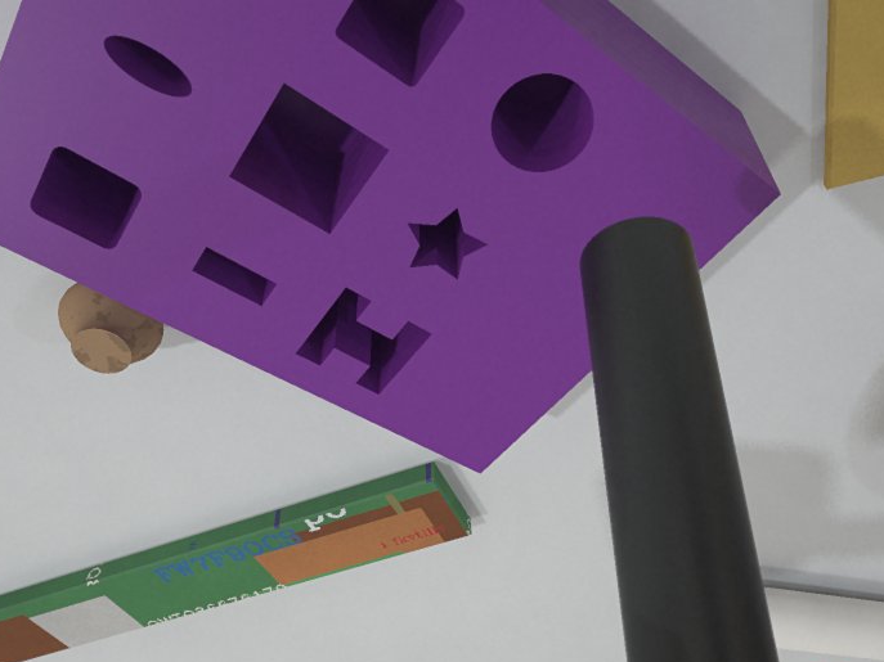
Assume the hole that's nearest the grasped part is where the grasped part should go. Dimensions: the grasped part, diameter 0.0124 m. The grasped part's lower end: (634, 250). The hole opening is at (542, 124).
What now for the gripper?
Swing the grasped part's tail end 4° right and 11° towards the camera, pivoting on its leading end. Move the grasped part 7.6 mm left and 3.3 mm away from the camera. Then guide it straight in.

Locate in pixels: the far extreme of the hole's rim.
(553, 170)

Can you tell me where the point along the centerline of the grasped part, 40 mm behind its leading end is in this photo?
(688, 583)

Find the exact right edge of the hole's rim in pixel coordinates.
(593, 109)

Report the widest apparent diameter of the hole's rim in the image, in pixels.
105 px

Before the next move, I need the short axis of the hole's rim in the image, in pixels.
96 px

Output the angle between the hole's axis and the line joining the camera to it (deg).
28°

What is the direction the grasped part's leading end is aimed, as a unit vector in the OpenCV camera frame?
[-0.02, -0.87, 0.50]

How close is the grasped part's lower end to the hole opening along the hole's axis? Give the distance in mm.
39.1 mm

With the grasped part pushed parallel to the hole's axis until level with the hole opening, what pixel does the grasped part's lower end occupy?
(590, 87)
